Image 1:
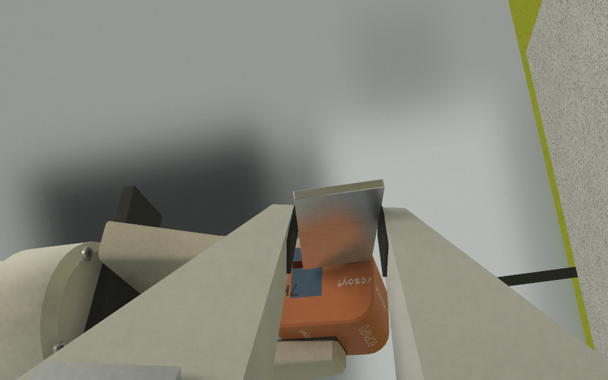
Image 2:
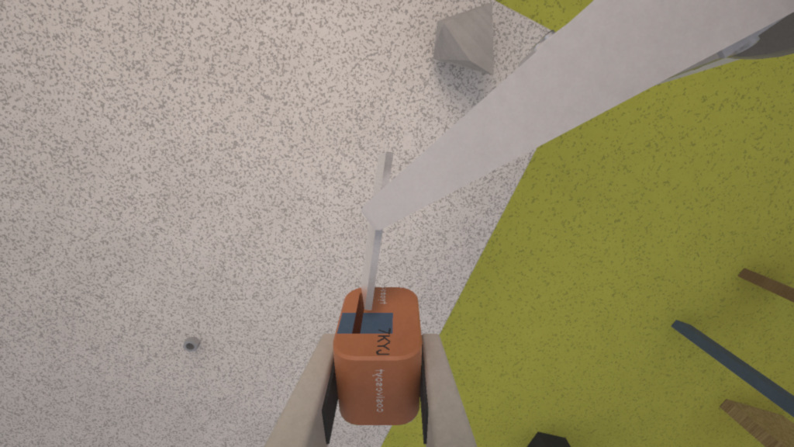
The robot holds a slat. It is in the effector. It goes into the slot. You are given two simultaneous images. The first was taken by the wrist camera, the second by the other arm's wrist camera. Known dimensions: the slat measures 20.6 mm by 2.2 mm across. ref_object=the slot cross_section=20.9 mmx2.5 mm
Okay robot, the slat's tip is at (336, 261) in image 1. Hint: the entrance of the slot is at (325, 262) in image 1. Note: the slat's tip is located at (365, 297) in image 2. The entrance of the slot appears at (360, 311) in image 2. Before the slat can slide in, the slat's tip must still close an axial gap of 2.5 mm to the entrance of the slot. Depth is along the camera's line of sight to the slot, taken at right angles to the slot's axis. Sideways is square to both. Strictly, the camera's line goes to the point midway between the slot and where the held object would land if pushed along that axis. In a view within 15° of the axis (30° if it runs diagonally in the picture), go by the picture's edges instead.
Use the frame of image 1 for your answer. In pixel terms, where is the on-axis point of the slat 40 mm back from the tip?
(338, 205)
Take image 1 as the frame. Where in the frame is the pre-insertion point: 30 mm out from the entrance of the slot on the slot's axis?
(296, 210)
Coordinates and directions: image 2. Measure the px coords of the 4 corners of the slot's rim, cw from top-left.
(359, 292), (366, 292), (360, 333), (351, 333)
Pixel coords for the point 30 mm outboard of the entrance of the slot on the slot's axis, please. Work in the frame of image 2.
(355, 228)
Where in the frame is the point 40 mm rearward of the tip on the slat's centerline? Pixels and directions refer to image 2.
(381, 181)
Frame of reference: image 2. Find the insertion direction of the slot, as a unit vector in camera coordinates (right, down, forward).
[0.00, 0.93, 0.38]
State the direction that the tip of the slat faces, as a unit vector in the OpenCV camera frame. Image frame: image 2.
[-0.14, 0.98, 0.14]
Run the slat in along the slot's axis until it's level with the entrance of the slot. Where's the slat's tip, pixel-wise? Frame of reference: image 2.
(366, 303)
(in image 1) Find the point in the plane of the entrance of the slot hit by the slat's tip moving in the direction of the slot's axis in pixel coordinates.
(338, 265)
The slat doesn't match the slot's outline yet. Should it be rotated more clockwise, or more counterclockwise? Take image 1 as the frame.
It should be rotated more clockwise.
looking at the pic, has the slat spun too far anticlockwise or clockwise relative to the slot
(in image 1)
anticlockwise
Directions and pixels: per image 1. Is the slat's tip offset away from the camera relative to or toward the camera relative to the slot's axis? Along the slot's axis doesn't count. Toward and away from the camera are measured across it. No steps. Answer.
Toward
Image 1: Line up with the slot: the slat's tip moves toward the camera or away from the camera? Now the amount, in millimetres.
Away, 3.3 mm
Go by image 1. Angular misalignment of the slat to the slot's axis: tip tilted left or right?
Left
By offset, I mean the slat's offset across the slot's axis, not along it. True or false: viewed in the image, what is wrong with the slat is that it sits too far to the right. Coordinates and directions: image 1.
True
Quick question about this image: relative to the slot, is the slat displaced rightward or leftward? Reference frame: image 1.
It's displaced rightward.
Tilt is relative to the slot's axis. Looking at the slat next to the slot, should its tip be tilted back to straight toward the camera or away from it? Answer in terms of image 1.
Its tip should be tilted back toward the camera.
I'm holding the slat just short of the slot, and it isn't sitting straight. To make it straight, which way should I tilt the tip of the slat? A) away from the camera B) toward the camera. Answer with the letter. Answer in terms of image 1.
B
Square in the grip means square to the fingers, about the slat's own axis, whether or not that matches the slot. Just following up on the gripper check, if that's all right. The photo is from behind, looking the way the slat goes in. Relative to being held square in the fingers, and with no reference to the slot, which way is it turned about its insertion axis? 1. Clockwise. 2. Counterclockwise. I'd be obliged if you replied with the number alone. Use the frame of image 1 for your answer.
2
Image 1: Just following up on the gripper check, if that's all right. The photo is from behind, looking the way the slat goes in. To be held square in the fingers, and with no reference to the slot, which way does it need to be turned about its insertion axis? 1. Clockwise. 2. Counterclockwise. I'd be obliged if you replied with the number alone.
1
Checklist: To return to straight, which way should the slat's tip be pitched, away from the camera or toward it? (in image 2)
The tip should be pitched 13° away from the camera.
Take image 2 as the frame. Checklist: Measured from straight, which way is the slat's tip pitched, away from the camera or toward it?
The tip is pitched 13° toward the camera.
